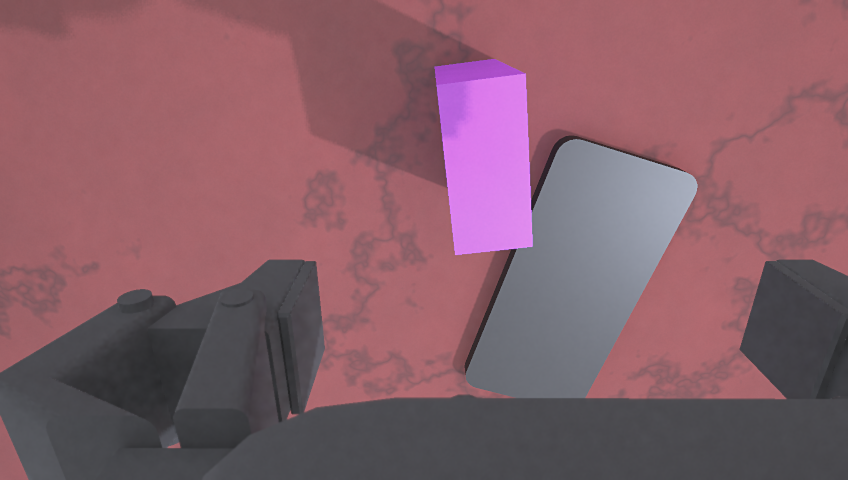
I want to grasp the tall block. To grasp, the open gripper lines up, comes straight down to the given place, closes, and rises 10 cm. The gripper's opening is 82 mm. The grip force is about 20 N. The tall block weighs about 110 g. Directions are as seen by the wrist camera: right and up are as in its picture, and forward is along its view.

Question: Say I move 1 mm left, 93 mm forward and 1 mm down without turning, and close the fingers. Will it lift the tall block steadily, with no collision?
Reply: No
